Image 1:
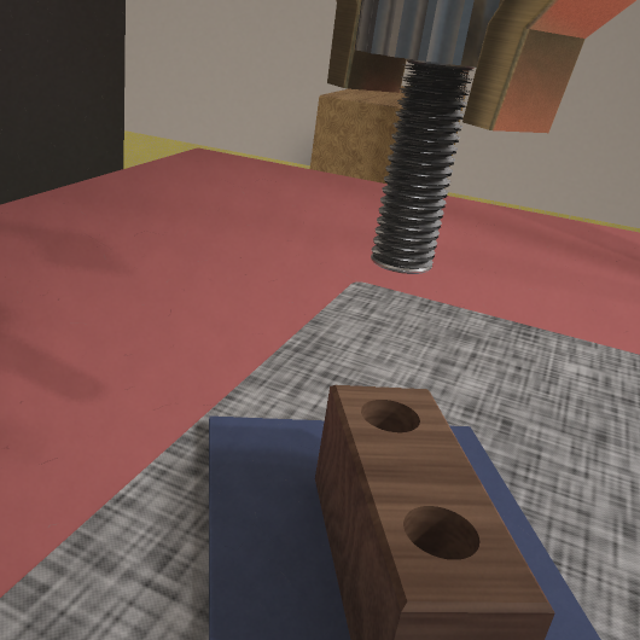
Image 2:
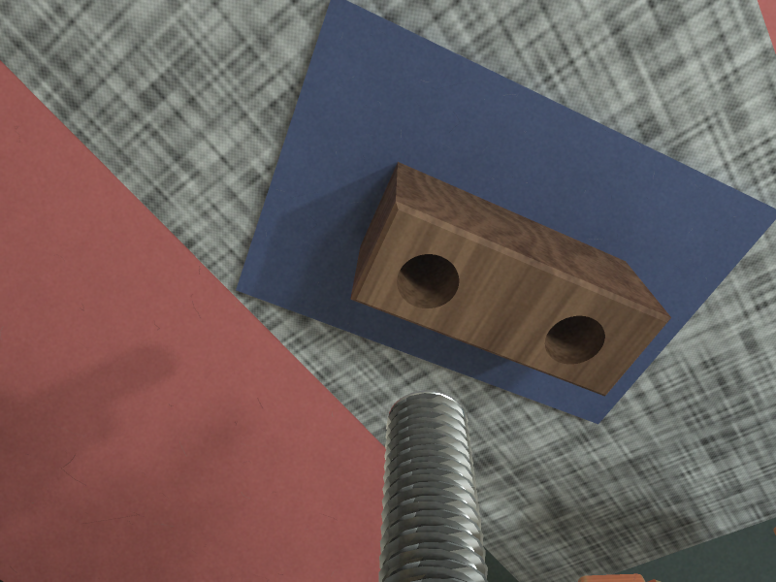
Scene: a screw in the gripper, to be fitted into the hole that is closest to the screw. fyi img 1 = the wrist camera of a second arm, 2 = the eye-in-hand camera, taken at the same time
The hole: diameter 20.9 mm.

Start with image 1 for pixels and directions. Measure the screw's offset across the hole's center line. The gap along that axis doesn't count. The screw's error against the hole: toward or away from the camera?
Toward
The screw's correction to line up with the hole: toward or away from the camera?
Away
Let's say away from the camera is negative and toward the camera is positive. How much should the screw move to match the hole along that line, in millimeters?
-3 mm
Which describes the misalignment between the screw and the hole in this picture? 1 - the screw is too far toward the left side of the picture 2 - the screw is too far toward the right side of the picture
1
